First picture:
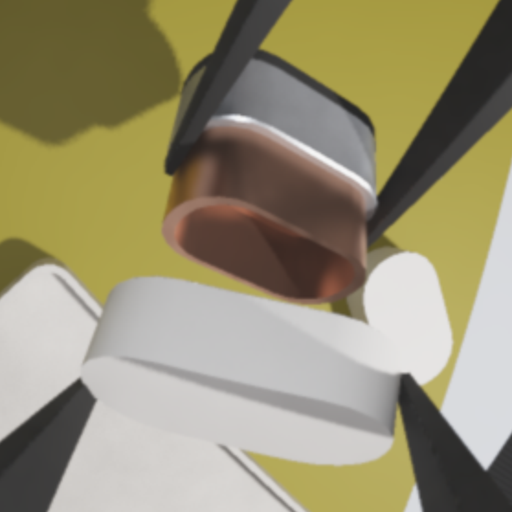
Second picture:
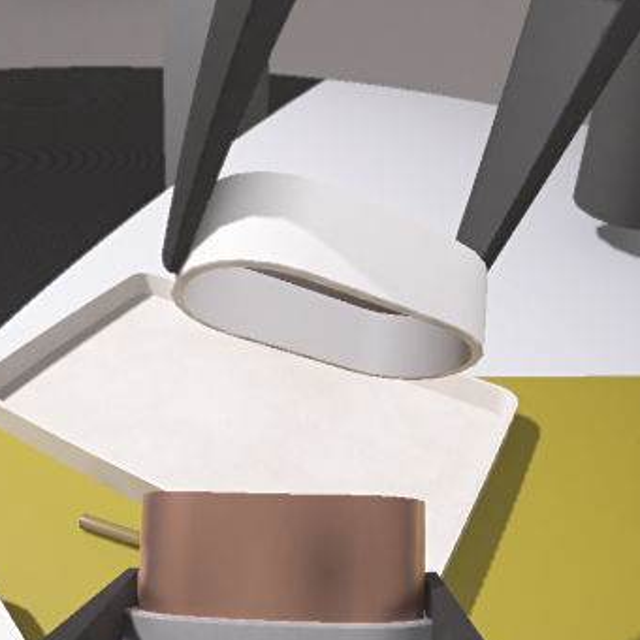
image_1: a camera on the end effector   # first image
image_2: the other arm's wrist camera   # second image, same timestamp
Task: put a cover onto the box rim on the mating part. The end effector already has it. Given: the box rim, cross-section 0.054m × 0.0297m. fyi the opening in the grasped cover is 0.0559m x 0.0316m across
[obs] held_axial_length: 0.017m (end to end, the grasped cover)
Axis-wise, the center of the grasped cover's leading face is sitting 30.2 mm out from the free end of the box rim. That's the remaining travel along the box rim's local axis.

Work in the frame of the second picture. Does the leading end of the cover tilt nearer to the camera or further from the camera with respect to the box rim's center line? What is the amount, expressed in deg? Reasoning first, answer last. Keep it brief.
Leading end at (331, 330)
10 mm back along its center line: (338, 281)
If it were straight, that would be at (332, 280)
The difference has a component of 0.5 px further from the camera
At about 2.22 px/mm, that's 0.5 / 2.22 = 0.2 mm
Its back end leans asin(0.2 / 10) = 1° that way, so its leading end points nearer to the camera
So: Nearer, 1°
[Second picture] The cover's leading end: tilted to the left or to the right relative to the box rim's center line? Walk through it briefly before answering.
Leading end at (331, 330)
10 mm back along its center line: (338, 281)
If it were straight, that would be at (332, 280)
The difference has a component of 6.1 px to the right
At about 5.31 px/mm, that's 6.1 / 5.31 = 1.1 mm
Its back end leans asin(1.1 / 10) = 6° that way, so its leading end points to the left
So: Left
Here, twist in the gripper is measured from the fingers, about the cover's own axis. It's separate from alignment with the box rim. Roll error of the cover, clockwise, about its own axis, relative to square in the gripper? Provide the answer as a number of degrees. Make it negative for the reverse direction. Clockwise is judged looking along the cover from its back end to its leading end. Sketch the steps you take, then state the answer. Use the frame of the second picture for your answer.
Across its leading end, its midline runs from (174, 281) to (459, 373)
Square in the fingers, that would run from (183, 272) to (445, 377)
So it's rolled about 9° clockwise
So: +9
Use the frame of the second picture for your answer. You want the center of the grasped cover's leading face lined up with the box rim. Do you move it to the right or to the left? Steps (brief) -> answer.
Leading end at (331, 330), box rim at (282, 501)
Gap along the axis ≈ 30.2 mm
Pushed straight on, it lands at (327, 496)
Its miss has a component of 44.3 px to the right
Scale that way ≈ 5.5 px/mm
Offset = 44.3 / 5.5 = 8.1 mm
So: Left
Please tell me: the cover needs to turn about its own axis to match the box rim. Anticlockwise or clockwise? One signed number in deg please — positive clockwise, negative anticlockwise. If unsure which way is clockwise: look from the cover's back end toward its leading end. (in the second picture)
+31
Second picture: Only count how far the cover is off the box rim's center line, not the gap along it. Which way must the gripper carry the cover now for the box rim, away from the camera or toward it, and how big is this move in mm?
Away from the camera, 12.8 mm.
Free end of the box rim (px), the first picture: (266, 257)
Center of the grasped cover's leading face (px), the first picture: (251, 341)
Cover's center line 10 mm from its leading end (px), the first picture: (241, 386)
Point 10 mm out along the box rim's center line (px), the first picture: (263, 292)
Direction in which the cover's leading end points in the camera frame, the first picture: [0.20, -0.77, 0.61]
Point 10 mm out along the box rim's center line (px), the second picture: (284, 450)
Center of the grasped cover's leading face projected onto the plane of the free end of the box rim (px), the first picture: (265, 220)
